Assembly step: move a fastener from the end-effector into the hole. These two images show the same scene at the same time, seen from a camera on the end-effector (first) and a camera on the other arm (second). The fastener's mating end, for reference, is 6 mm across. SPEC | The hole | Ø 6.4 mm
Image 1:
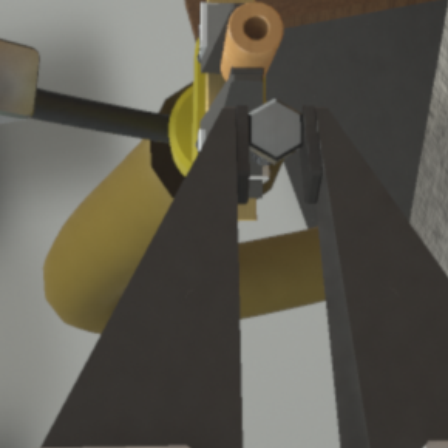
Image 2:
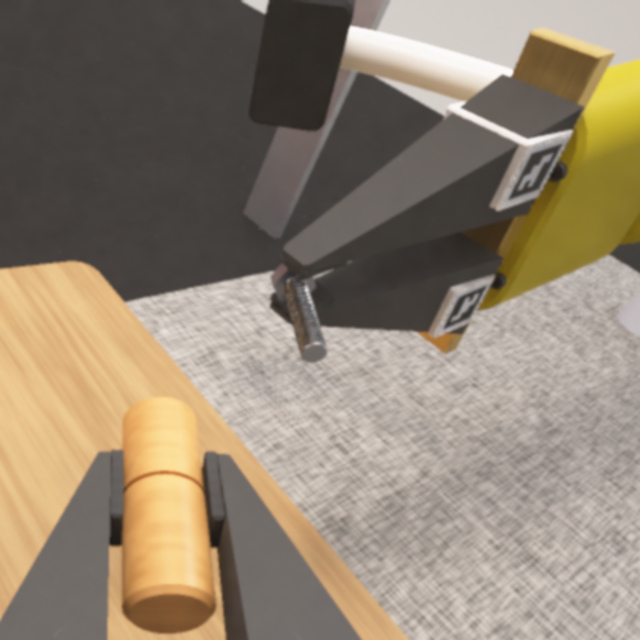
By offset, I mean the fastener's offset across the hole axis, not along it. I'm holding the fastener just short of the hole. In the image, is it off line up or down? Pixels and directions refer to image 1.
down
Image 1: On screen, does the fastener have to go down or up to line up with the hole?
Up
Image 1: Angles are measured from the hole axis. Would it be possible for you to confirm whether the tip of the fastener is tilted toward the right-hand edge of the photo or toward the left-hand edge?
It is tilted toward the right-hand edge.
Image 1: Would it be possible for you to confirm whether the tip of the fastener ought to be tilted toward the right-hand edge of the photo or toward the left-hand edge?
It ought to be tilted toward the left-hand edge.
